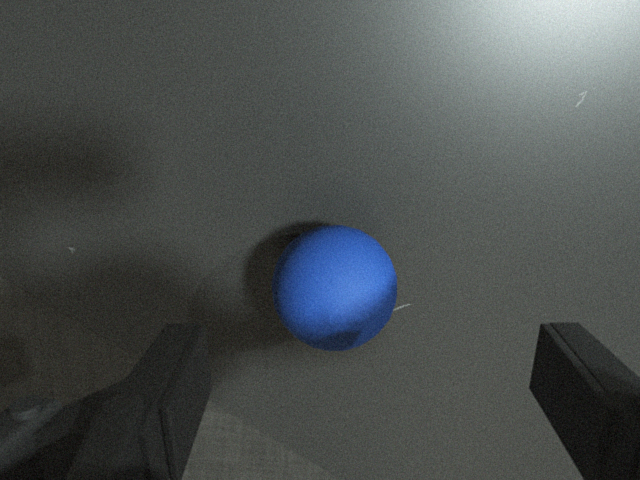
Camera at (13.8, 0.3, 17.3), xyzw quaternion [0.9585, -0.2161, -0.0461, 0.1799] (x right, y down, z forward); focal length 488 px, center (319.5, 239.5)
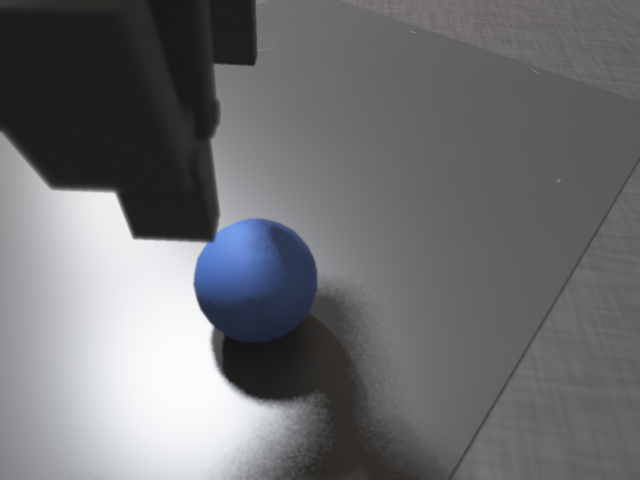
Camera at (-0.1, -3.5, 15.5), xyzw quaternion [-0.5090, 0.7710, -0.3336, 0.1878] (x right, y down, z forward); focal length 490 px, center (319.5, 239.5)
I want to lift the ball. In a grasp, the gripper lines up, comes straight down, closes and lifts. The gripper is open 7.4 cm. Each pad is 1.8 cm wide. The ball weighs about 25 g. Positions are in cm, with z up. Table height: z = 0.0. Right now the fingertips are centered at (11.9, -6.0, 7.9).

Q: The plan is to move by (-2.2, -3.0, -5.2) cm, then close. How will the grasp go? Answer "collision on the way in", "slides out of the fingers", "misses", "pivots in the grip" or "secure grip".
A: slides out of the fingers

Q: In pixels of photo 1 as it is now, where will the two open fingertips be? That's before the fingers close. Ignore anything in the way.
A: (230, 356) and (439, 356)

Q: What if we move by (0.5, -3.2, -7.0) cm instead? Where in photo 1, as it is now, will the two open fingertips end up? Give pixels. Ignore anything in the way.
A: (302, 308) and (496, 308)

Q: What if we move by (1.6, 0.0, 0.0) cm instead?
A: (272, 330) and (605, 329)

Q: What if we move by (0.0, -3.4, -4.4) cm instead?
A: (290, 357) and (510, 356)

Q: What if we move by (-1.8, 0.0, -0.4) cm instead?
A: (149, 373) and (456, 373)

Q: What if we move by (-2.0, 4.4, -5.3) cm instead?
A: (119, 170) and (359, 168)

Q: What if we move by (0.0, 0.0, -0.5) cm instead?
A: (214, 343) and (524, 343)

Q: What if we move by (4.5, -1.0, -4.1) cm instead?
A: (386, 248) and (636, 247)
